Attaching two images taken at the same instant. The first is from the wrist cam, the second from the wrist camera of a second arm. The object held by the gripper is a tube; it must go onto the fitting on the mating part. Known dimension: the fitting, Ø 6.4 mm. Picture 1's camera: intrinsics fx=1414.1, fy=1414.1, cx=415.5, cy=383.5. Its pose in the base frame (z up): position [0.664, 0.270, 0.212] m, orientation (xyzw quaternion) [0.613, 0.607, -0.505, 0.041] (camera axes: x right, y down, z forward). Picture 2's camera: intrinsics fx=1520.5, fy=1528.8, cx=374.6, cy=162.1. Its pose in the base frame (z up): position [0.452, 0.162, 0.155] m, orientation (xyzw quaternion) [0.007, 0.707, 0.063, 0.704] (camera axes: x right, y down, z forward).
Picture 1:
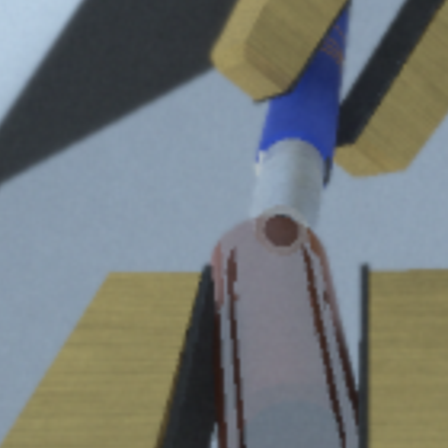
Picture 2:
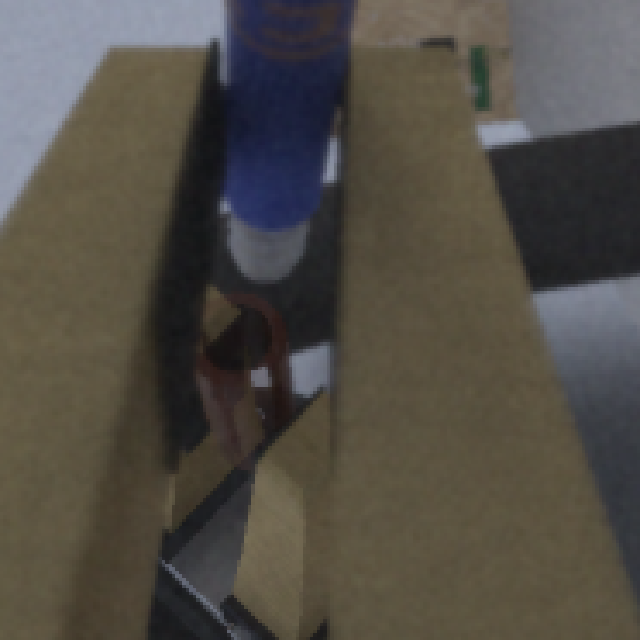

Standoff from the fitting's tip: 15.7 mm
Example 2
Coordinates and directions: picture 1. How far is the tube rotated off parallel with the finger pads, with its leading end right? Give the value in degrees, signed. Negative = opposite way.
-7
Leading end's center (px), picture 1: (269, 269)
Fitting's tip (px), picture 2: (265, 254)
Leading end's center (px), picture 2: (236, 338)
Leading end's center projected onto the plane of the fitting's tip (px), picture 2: (239, 285)
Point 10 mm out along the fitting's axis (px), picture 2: (261, 291)
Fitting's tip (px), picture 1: (281, 230)
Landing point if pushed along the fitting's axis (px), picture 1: (283, 194)
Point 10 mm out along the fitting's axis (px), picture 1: (273, 278)
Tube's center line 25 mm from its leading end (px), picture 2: (255, 424)
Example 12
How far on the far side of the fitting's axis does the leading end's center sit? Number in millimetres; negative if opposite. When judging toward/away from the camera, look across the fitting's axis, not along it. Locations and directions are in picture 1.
-3.5
